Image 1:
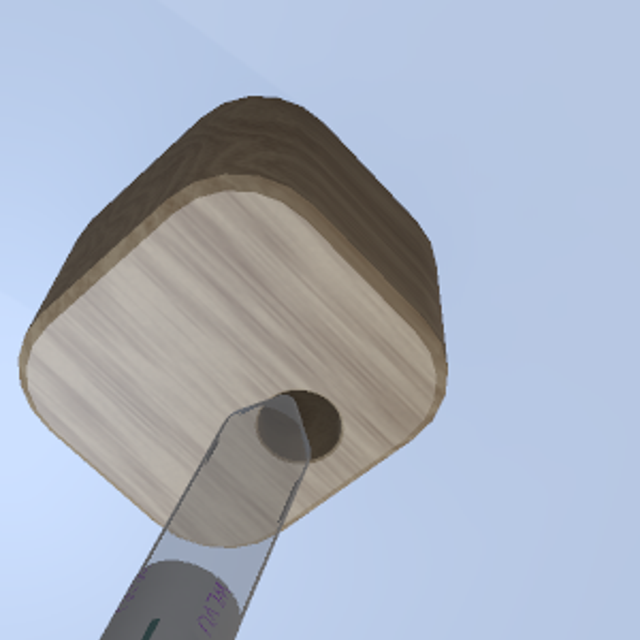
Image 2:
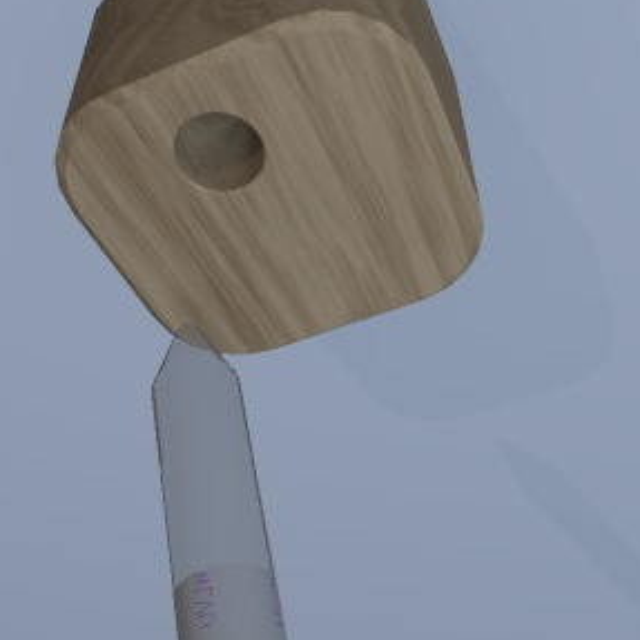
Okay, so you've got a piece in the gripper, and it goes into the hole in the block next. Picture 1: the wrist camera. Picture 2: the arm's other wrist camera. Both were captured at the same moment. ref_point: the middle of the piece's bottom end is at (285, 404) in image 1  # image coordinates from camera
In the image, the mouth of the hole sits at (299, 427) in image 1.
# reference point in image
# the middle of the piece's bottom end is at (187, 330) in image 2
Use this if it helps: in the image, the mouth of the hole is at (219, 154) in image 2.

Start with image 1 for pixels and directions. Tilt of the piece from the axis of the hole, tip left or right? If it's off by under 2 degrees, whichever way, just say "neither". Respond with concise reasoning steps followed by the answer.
Tip at (285, 404)
30 mm back along its center line: (202, 571)
If it were straight, that would be at (263, 580)
The difference has a component of 61.8 px left
At about 11.19 px/mm, that's 61.8 / 11.19 = 5.5 mm
Its back end leans asin(5.5 / 30) = 11° that way, so its tip points right
=> right

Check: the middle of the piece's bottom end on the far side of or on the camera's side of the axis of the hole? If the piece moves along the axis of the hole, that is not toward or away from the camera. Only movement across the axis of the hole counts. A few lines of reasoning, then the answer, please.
Image 1: tip at (285, 404), hole at (299, 427)
Image 2: tip at (187, 330), hole at (219, 154)
Let g be the gap along the axis, d the offset away from image 1's camera, and s the offset to the right in image 1
s ≈ -2.0 mm
In image 1 it looks -2.4 mm out along the axis: 0.54 g + 0.84 d + 0.01 s = -2.4
In image 2 it looks 20.6 mm out along the axis: 0.56 g - 0.8 d - 0.22 s = 20.6
Solving: g = 16.7 mm, d = -13.5 mm
=> camera's side
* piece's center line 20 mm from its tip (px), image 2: (207, 466)
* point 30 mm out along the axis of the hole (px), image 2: (202, 326)
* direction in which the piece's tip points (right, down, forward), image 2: [-0.21, -0.77, 0.60]
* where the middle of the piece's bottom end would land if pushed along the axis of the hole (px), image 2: (197, 242)
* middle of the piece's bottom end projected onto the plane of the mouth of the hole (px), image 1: (294, 333)

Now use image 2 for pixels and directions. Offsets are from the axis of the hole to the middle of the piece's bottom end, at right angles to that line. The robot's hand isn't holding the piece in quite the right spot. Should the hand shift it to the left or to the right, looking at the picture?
It should shift it to the right.

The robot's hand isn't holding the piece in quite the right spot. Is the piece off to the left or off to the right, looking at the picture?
It's off to the left.
